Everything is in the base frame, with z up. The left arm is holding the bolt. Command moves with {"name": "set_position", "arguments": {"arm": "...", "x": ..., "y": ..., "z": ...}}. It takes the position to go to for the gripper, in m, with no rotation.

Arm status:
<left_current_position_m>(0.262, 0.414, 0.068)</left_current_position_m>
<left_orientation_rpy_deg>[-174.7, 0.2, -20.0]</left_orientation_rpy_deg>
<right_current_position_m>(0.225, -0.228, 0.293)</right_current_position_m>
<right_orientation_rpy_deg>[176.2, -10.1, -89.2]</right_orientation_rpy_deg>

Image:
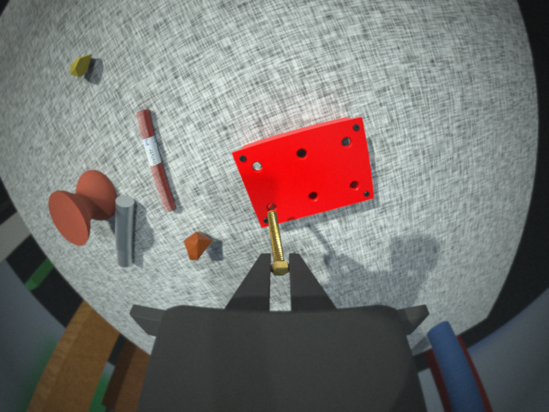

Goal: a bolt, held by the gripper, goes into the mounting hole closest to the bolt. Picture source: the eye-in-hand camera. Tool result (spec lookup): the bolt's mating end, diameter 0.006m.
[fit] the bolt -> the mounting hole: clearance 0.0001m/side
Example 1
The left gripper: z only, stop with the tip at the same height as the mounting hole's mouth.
{"name": "set_position", "arguments": {"arm": "left", "x": 0.262, "y": 0.414, "z": 0.051}}
